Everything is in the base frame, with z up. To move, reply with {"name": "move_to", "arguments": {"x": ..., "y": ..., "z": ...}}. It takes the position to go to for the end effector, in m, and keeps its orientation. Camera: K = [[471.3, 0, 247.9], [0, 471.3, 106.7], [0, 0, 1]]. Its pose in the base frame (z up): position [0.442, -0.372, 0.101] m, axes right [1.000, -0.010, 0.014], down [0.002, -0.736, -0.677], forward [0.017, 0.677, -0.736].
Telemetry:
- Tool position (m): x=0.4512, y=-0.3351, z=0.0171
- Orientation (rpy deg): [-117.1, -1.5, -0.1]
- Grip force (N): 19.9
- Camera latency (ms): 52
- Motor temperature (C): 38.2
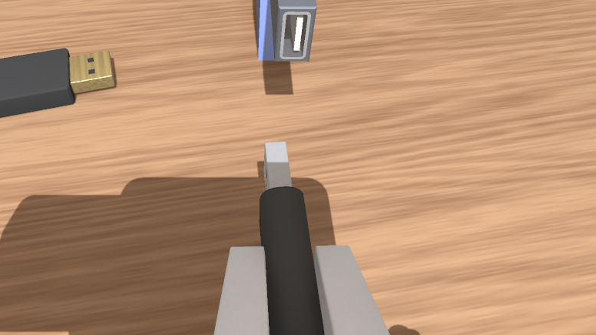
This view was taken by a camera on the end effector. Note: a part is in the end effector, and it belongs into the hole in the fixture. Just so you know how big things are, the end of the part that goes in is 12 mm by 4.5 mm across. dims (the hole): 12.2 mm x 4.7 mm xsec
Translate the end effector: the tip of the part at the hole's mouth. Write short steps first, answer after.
Now at x=0.4512, y=-0.3351, z=0.0171
Move by x=0.0049, y=0.0225, z=0.0153
x: 0.4512 + 0.0049 = 0.4561
y: -0.3351 + 0.0225 = -0.3126
z: 0.0171 + 0.0153 = 0.0324
Answer: {"name": "move_to", "arguments": {"x": 0.4561, "y": -0.3126, "z": 0.0324}}
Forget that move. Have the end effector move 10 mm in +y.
{"name": "move_to", "arguments": {"x": 0.4512, "y": -0.3251, "z": 0.0171}}
